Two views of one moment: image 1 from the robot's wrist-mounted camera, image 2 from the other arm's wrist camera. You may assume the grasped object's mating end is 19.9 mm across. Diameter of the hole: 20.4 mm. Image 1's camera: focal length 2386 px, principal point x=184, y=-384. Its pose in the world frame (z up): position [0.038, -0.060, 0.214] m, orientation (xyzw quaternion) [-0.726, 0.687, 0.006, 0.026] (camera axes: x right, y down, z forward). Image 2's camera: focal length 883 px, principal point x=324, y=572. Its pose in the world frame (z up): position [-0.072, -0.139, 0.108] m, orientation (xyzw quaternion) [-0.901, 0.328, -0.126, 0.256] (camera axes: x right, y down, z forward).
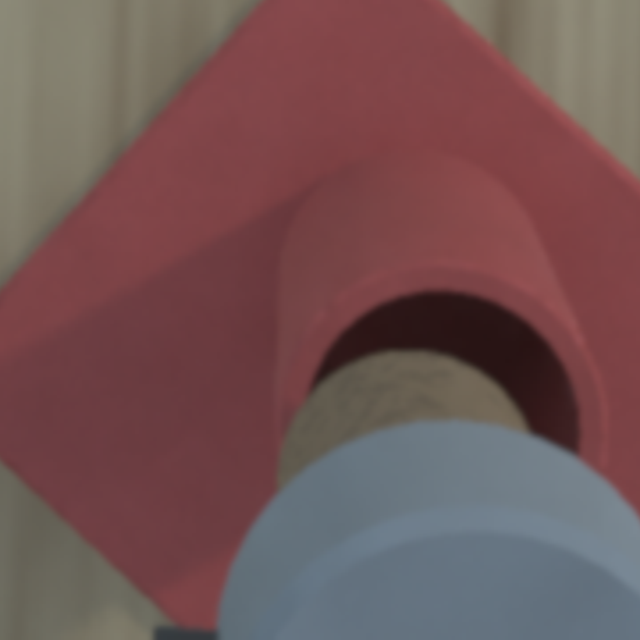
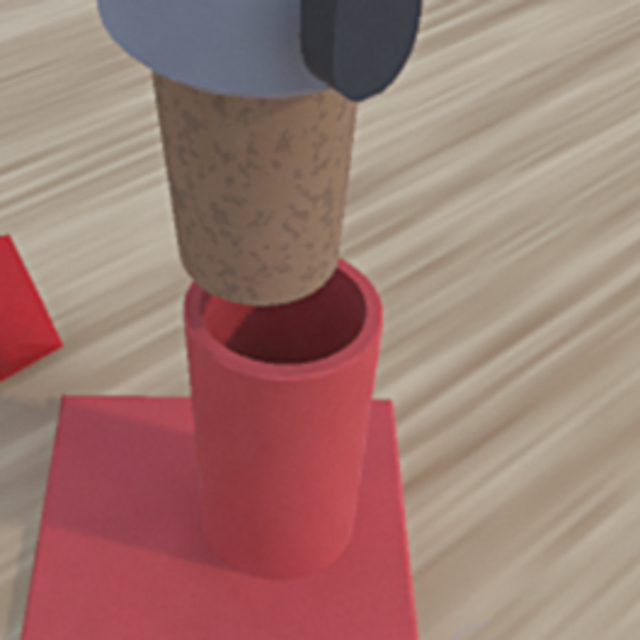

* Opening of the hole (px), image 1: x=441, y=428
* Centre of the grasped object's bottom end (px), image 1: x=407, y=480
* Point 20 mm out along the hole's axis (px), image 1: x=461, y=523
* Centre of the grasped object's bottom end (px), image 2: x=259, y=247
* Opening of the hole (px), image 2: x=283, y=305
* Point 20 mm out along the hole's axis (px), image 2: x=287, y=151
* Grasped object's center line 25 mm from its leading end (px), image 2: x=256, y=24
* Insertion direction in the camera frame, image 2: [-0.06, 0.54, 0.84]
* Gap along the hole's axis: 7 mm
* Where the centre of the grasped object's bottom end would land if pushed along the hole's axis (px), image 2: x=259, y=298
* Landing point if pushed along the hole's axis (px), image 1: x=403, y=447
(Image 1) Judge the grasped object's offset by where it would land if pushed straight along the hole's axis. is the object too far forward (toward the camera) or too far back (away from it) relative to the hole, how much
too far back, 1 mm
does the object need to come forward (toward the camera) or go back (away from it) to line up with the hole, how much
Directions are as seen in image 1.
forward, 1 mm
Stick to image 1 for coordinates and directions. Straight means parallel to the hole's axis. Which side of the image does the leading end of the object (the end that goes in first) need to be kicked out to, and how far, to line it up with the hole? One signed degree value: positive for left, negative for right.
-2°
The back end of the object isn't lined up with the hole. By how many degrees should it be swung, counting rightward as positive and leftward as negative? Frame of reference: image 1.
-2°
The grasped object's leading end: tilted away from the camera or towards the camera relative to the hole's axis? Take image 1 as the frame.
Towards
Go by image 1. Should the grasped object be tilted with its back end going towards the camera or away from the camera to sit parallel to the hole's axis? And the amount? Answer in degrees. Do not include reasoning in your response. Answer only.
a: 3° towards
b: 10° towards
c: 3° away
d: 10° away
a
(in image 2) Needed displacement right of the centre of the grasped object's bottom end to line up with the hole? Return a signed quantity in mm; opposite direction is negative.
3
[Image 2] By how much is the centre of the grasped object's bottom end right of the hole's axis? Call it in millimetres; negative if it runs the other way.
-3
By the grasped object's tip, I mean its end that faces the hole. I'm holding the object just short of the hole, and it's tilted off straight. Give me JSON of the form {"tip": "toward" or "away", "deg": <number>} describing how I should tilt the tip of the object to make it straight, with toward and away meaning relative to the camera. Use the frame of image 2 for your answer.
{"tip": "toward", "deg": 3}
